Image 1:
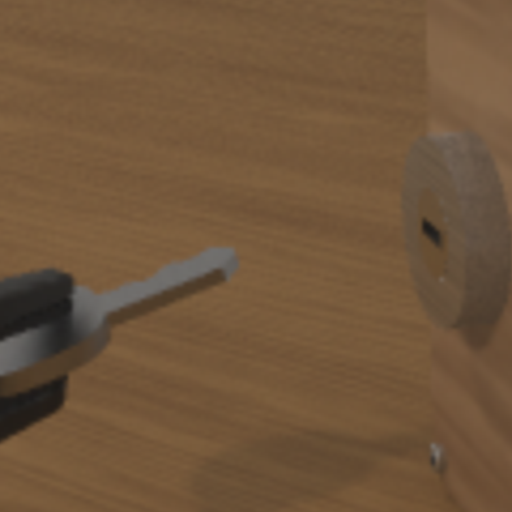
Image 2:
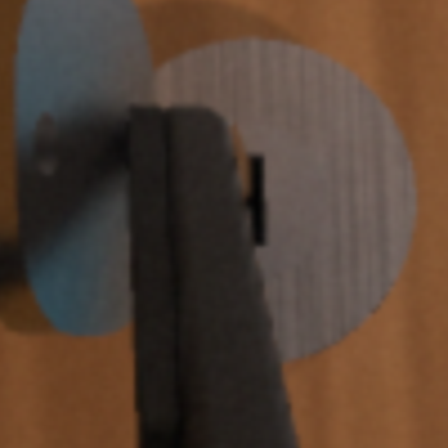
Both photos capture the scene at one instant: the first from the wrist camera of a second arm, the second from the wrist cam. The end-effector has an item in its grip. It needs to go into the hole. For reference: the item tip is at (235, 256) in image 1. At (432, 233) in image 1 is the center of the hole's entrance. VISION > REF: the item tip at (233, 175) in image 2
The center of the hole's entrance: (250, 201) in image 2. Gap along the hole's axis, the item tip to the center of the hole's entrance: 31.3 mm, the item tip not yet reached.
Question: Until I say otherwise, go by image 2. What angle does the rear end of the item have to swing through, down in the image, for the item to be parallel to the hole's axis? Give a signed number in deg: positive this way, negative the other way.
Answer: -1
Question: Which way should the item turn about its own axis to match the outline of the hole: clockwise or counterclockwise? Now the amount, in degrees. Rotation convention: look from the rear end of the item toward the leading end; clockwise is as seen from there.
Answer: 2° counterclockwise
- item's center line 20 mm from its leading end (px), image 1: (112, 306)
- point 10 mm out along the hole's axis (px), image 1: (370, 240)
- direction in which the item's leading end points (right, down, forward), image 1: [0.91, -0.35, 0.21]
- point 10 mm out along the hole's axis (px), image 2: (246, 193)
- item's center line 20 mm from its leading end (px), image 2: (142, 161)
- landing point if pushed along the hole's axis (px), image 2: (250, 201)
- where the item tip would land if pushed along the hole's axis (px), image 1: (432, 233)
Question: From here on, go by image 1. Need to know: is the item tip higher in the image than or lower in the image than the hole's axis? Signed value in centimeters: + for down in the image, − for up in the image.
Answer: 0.0
